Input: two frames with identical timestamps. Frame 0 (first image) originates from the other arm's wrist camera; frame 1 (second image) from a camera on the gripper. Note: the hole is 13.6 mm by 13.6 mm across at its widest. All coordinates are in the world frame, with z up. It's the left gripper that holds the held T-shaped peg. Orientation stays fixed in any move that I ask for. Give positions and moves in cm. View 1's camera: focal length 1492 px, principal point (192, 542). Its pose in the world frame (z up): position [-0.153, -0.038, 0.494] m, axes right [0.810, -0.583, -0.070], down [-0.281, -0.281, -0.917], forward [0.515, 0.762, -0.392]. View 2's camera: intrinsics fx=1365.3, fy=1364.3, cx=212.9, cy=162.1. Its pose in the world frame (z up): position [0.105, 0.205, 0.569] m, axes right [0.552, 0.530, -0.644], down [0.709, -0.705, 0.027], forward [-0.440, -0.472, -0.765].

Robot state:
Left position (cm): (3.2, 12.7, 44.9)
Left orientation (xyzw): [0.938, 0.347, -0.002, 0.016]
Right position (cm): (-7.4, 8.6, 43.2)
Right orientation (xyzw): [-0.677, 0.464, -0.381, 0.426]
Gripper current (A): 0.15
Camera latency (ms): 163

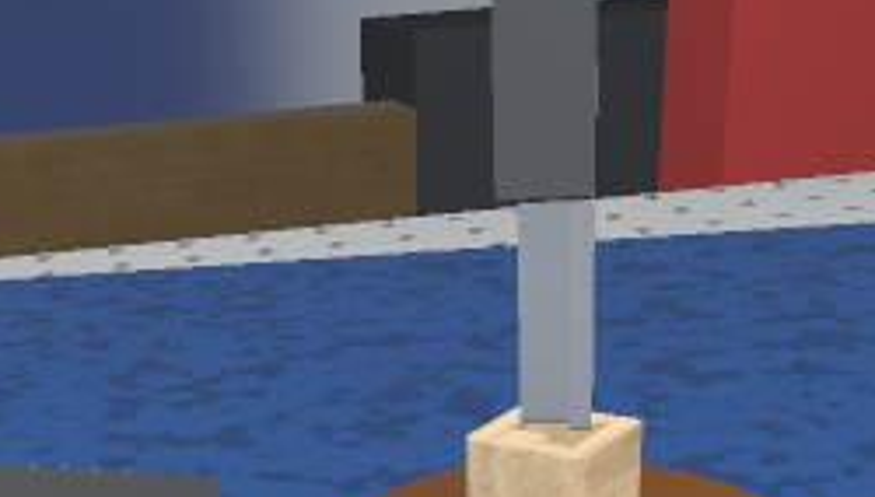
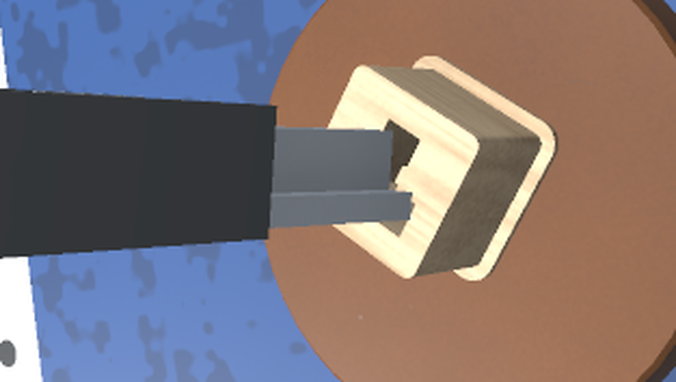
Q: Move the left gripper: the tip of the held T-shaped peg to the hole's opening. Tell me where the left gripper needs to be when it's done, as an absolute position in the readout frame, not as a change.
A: (3.2, 12.7, 44.7)

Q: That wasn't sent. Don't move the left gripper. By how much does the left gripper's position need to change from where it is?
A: (0.0, 0.0, 0.0)
